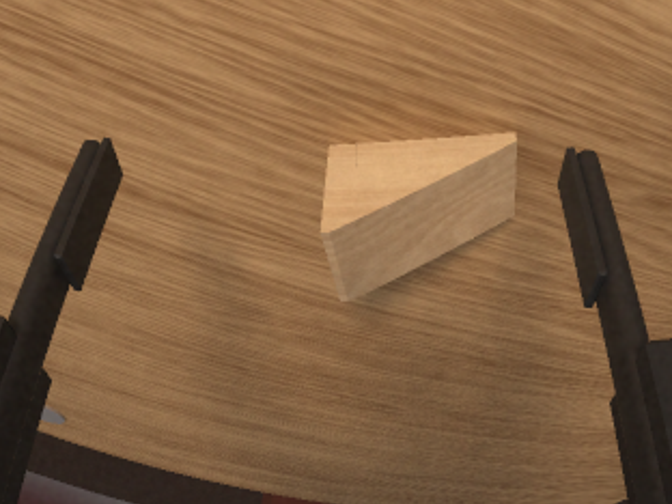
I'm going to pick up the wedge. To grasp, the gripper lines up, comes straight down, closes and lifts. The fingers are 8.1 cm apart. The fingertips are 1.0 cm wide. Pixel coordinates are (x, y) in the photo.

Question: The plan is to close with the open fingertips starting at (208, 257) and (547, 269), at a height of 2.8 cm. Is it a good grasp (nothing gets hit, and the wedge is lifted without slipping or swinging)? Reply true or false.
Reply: false
